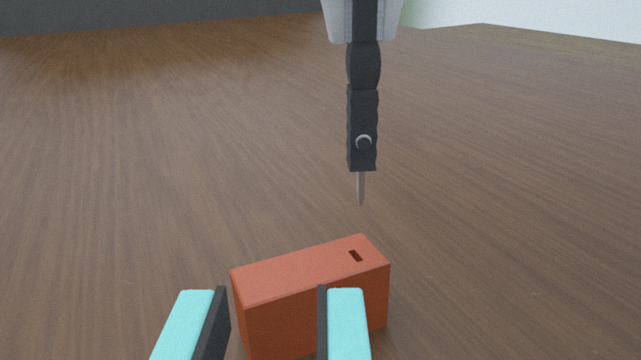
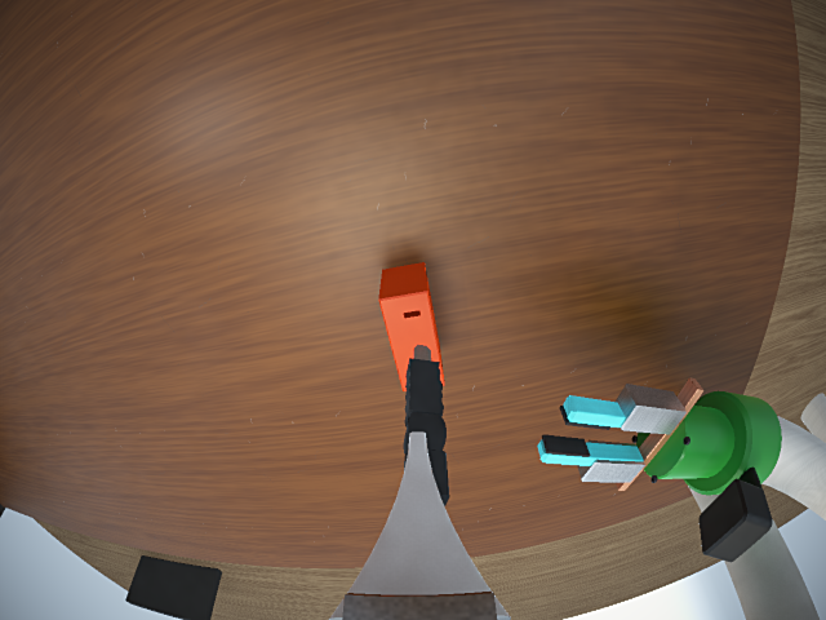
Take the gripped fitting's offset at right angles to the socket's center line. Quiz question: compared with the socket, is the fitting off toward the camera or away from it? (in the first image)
Toward it

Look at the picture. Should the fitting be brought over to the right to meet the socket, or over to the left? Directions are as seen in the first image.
left

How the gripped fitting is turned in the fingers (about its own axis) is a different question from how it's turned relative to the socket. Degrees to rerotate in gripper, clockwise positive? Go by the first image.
-11°

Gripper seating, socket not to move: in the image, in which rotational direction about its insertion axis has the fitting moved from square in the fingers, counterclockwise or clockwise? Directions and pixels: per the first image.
Clockwise

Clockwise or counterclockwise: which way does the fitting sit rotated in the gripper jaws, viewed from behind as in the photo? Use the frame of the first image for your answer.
Clockwise

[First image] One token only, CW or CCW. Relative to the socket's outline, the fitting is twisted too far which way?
CW

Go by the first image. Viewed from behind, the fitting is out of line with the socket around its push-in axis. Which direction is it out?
Clockwise

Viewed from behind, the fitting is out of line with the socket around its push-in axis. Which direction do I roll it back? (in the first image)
Counterclockwise
